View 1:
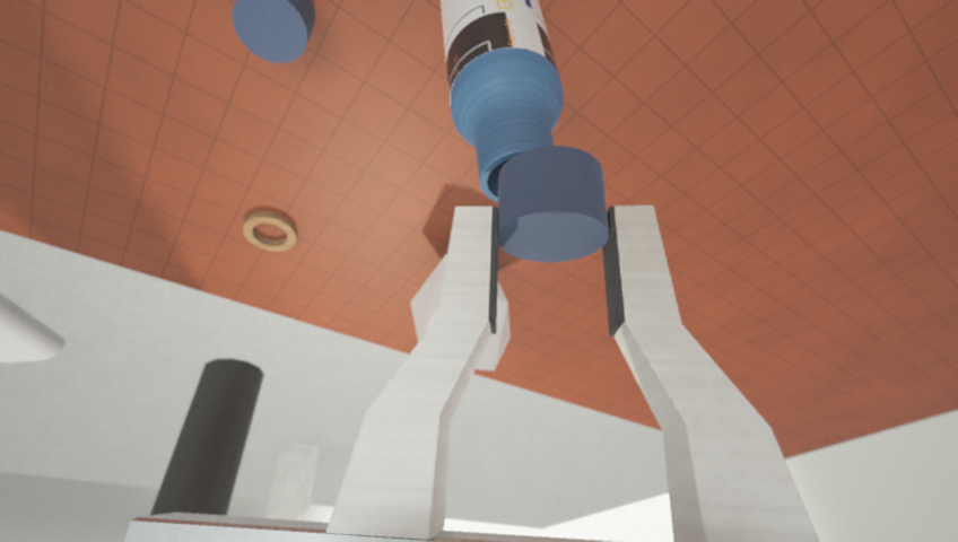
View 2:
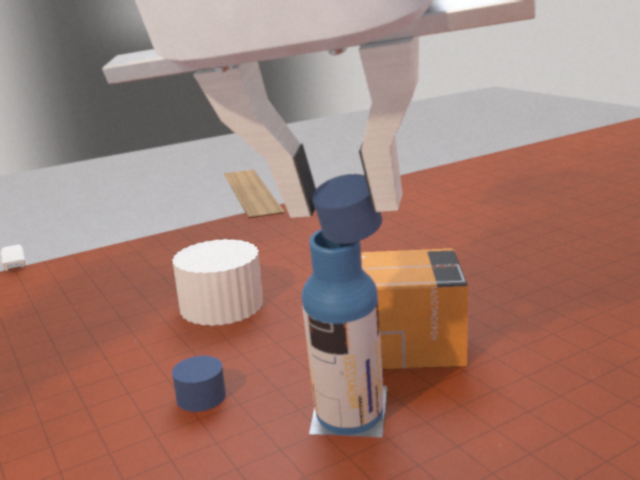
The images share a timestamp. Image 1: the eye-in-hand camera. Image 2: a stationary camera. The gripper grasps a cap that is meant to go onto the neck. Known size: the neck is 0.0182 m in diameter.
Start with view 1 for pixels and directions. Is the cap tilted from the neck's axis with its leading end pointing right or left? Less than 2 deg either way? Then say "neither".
right

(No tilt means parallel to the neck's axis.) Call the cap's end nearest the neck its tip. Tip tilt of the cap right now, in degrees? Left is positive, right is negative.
-9°

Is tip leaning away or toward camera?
toward

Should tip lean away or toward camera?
away

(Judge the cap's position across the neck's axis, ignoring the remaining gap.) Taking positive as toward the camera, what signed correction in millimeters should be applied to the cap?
-2.5 mm

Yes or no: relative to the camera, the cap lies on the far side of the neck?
No

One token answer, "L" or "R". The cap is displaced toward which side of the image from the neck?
R

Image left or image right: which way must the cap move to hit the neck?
Image left
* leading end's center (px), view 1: [550, 177]
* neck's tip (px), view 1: [520, 179]
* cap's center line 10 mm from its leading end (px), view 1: [551, 218]
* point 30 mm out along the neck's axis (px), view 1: [542, 300]
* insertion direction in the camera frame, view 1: [-0.08, -0.85, 0.52]
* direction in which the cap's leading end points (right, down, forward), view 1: [0.05, -0.91, 0.42]
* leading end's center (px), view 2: [352, 225]
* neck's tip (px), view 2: [334, 237]
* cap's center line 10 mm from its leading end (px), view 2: [346, 202]
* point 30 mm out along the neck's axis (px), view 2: [327, 160]
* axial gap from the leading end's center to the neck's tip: 3.4 mm
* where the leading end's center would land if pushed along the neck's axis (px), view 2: [353, 234]
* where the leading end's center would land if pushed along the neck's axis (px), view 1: [547, 165]

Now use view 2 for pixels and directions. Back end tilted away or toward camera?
toward

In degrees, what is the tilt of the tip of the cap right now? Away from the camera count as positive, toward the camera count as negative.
+3°
